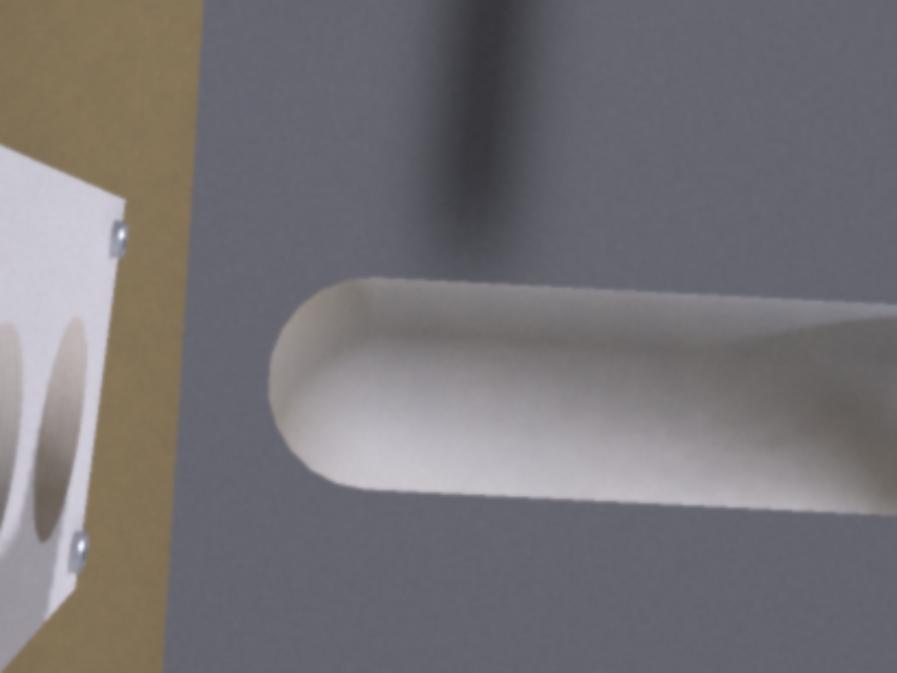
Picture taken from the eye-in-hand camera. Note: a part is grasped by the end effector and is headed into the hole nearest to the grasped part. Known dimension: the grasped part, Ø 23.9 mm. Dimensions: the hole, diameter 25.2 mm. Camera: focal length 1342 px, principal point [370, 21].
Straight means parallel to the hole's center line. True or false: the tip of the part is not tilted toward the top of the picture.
True

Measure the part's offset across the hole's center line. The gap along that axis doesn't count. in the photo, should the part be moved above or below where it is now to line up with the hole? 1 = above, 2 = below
2

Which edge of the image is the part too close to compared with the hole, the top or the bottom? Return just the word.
top
